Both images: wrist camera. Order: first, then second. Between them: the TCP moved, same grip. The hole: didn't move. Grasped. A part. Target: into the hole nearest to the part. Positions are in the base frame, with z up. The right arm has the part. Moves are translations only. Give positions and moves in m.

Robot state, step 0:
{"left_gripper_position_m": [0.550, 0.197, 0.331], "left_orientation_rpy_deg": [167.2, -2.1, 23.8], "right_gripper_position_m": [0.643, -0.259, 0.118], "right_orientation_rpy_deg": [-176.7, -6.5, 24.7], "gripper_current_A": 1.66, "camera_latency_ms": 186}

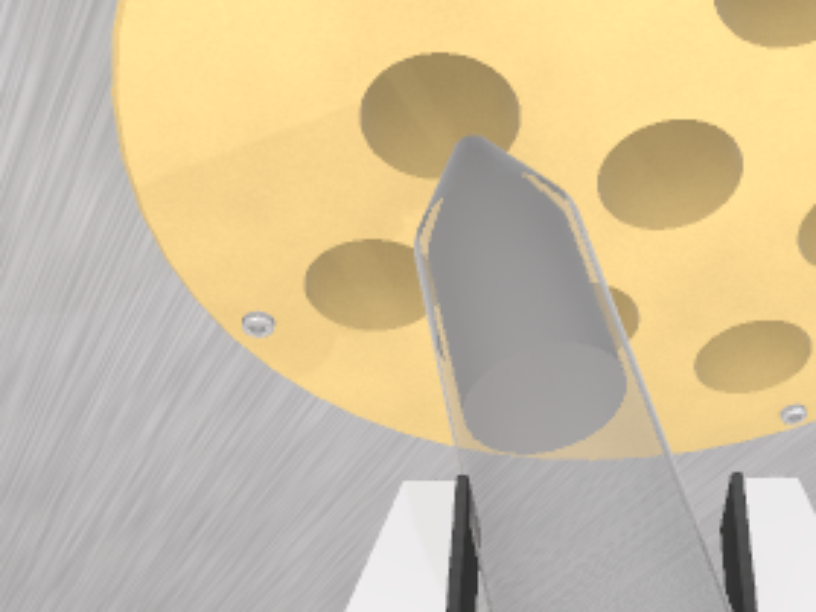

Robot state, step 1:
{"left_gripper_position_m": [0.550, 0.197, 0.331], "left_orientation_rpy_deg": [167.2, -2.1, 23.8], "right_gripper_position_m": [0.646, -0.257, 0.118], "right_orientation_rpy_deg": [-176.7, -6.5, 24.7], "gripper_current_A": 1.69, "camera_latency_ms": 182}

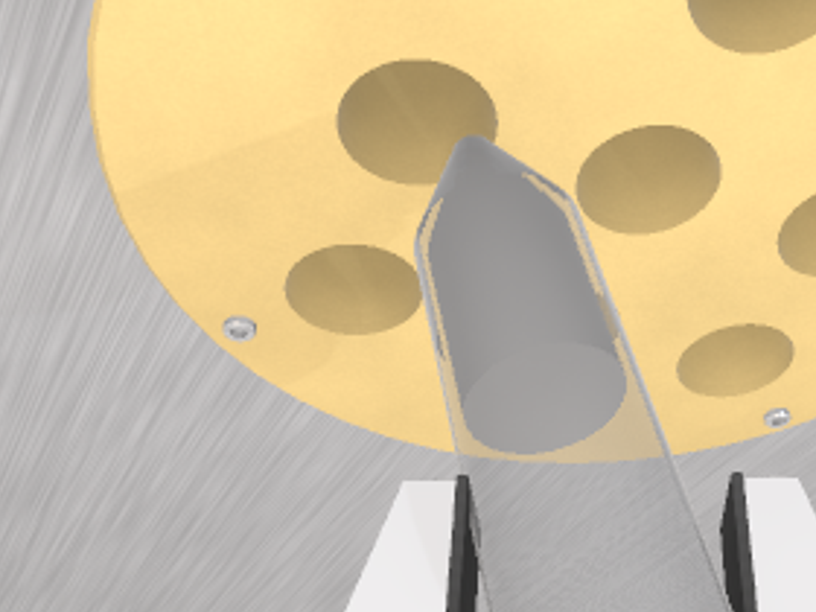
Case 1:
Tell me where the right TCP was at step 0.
[0.643, -0.259, 0.118]
